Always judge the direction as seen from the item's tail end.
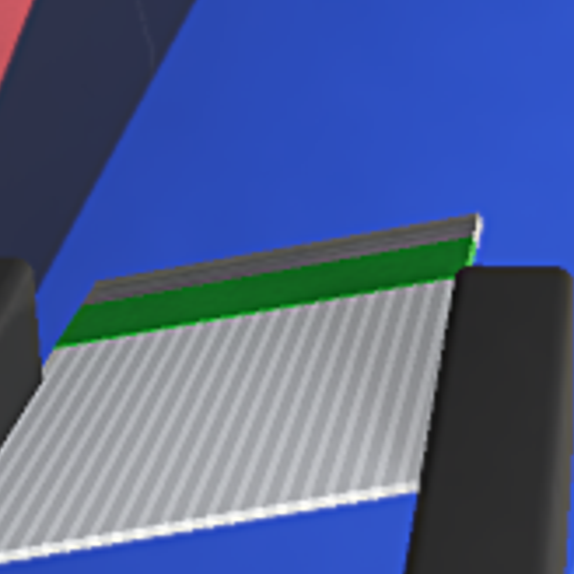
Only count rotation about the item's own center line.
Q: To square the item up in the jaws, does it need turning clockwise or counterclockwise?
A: clockwise
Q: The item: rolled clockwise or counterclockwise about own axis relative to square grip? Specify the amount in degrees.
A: 12 degrees counterclockwise
